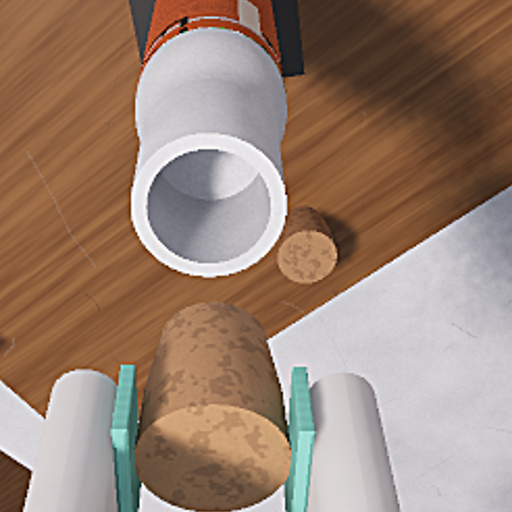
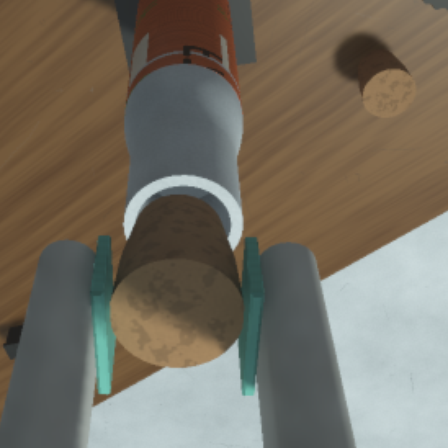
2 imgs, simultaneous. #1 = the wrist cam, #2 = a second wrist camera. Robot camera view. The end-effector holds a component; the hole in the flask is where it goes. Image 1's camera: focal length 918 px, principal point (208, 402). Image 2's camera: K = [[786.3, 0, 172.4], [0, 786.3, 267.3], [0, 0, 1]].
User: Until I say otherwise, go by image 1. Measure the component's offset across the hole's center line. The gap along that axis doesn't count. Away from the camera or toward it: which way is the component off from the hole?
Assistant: away
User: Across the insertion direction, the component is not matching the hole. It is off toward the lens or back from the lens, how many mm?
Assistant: Back from the lens, 13.8 mm.
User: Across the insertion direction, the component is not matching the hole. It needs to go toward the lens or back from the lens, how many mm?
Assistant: Toward the lens, 13.8 mm.
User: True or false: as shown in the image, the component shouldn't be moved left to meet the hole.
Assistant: False
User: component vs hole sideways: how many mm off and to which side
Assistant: 1.2 mm, right
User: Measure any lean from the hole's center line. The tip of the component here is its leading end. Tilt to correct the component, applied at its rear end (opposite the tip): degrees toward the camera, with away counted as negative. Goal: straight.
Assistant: 5°
